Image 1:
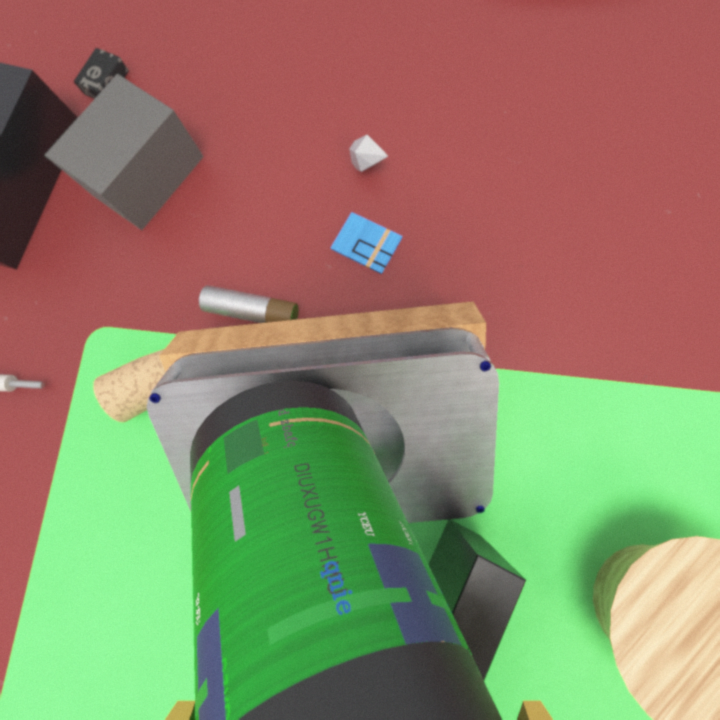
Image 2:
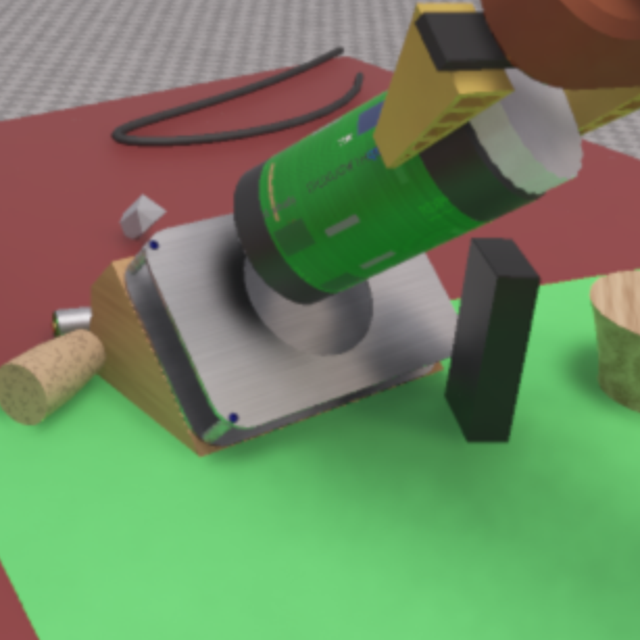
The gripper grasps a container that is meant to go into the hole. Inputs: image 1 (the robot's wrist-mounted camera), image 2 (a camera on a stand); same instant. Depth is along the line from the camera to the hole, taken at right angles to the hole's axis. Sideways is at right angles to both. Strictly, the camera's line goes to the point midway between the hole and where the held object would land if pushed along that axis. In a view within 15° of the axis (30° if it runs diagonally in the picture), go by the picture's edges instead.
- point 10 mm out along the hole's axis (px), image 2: (322, 276)
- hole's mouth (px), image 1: (330, 451)
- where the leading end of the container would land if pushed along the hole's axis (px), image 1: (285, 418)
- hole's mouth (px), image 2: (310, 287)

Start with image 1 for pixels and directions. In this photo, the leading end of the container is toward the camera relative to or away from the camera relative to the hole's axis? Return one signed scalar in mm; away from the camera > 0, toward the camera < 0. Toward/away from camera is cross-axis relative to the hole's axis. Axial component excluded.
-13
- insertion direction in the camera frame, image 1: [-0.01, -0.50, 0.87]
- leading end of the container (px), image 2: (281, 237)
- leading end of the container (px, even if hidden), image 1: (278, 445)
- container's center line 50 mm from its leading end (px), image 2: (382, 184)
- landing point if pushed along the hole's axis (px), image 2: (262, 255)
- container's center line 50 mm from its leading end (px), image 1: (310, 575)

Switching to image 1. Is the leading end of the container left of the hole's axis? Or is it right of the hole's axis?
left

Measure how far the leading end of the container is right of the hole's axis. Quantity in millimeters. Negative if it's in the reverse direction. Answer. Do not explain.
-20
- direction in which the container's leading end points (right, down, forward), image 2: [-0.70, 0.36, 0.62]

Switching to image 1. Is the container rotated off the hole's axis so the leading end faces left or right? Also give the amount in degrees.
left, 19°

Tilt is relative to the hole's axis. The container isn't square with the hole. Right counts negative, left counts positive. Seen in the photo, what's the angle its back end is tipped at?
-19°

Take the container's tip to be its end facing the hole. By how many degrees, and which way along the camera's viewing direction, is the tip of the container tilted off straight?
2° toward the camera

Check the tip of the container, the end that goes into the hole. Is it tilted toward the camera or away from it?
Toward the camera
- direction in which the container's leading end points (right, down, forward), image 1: [-0.32, -0.55, 0.77]

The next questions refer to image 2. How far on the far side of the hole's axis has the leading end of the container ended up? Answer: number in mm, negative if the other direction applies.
-8

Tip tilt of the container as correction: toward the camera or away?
As correction, the tip should be tilted 14° away from the camera.

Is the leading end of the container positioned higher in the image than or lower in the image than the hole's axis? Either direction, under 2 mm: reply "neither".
higher
